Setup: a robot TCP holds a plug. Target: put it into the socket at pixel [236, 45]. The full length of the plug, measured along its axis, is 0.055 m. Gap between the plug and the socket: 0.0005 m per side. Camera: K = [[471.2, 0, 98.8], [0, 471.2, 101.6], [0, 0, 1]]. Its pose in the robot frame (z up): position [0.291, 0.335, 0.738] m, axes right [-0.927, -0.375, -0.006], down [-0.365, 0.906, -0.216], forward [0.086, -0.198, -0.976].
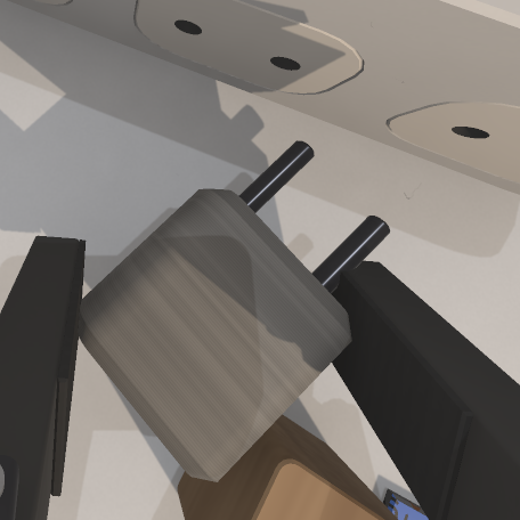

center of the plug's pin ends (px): (343, 184)
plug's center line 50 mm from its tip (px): (151, 373)
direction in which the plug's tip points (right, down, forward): [0.75, -0.65, 0.12]
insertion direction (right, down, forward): [0.38, -0.91, 0.20]
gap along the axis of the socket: 15.4 mm
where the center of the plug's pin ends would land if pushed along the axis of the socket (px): (364, 111)
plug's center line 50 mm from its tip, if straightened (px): (263, 460)
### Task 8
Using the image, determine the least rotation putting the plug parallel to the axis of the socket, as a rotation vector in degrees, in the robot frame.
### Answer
[1, 0, 26]
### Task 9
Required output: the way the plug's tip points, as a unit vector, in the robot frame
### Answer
[-0.44, -0.90, 0.02]
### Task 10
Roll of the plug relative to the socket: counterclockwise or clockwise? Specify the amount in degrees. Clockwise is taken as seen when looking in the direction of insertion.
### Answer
0.0 deg
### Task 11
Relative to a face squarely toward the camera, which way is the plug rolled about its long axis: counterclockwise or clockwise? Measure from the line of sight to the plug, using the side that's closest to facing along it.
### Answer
clockwise
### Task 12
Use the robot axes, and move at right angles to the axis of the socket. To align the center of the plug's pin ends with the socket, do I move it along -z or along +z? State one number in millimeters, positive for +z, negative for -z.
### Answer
8.2
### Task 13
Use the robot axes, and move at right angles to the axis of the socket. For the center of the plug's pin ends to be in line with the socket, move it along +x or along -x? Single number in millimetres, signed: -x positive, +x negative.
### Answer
-29.0
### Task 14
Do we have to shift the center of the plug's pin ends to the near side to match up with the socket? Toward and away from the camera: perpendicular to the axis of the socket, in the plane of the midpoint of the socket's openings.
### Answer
yes
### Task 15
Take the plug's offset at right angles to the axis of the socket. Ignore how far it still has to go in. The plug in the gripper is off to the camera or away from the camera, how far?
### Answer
Away from the camera, 16.3 mm.
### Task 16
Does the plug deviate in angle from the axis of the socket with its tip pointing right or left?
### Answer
right
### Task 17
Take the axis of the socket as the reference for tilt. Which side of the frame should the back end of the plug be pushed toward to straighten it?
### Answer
Right
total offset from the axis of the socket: 30.2 mm
